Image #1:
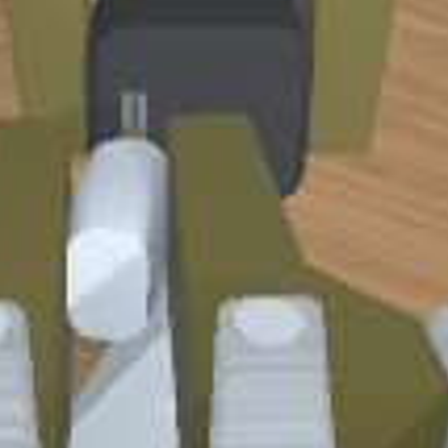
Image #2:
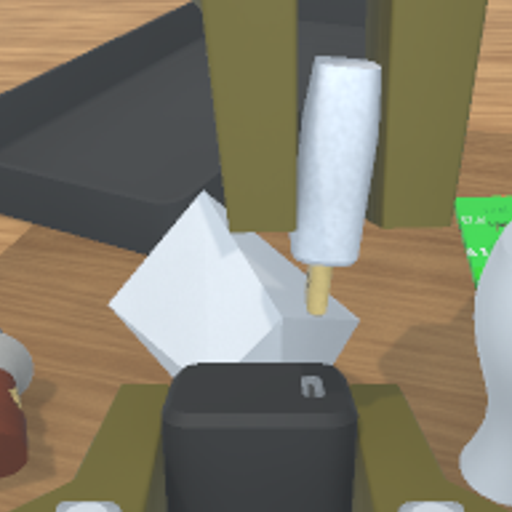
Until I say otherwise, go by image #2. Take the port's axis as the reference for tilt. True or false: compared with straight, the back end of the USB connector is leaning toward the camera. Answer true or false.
true

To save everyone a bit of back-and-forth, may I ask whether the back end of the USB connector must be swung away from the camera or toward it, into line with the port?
Away

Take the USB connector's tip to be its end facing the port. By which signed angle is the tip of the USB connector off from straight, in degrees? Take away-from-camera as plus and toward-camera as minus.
+9°

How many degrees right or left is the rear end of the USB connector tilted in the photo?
5° right.
